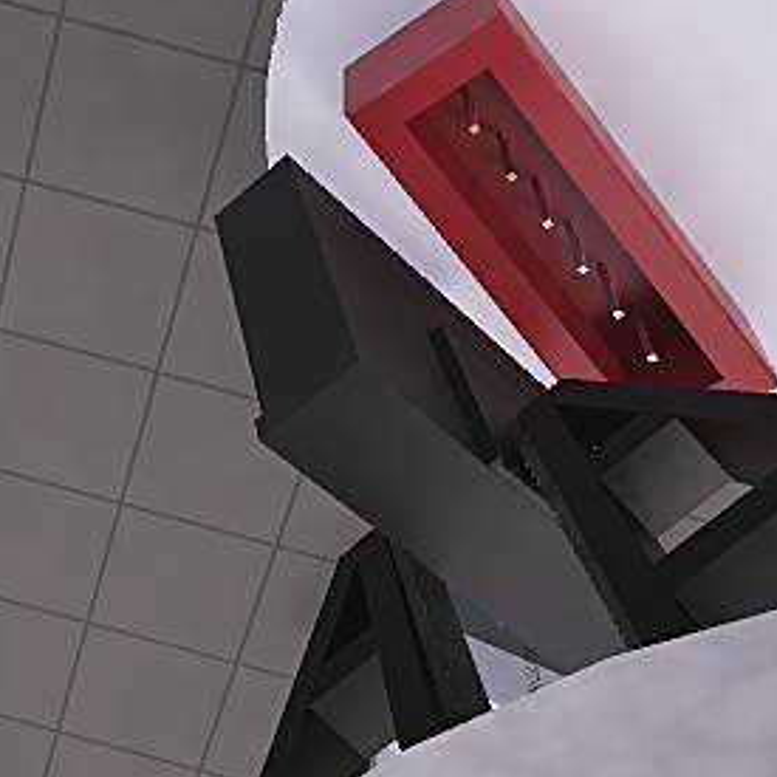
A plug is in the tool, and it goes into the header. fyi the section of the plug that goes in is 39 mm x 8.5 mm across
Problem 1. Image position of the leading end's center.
(391, 307)
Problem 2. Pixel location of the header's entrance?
(568, 254)
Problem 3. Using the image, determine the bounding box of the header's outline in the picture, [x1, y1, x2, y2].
[403, 67, 724, 424]
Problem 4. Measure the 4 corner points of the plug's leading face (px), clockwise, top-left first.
(213, 214), (286, 151), (551, 390), (482, 441)
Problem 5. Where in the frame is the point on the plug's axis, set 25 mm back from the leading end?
(472, 505)
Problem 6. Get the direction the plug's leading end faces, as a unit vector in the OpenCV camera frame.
[-0.11, -0.48, 0.87]
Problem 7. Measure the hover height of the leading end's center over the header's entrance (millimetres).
6.7 mm
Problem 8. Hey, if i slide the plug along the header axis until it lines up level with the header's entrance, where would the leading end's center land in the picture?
(389, 272)
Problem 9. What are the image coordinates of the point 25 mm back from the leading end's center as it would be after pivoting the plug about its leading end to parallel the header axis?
(400, 477)
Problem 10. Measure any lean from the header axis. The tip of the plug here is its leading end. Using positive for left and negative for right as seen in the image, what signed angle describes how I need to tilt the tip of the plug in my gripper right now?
-11°
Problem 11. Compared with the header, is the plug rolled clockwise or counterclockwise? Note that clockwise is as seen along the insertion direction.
Counterclockwise
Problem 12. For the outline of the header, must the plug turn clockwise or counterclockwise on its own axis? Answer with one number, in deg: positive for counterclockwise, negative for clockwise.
-5
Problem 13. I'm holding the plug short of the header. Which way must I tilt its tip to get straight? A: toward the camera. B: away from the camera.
B
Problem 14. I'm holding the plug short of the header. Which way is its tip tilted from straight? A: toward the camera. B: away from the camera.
A
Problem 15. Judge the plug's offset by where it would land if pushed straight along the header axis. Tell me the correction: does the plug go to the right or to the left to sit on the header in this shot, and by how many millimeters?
To the right, 16.6 millimeters
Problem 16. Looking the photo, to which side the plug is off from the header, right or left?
Left
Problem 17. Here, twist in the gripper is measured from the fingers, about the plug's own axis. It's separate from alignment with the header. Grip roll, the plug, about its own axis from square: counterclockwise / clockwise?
Counterclockwise
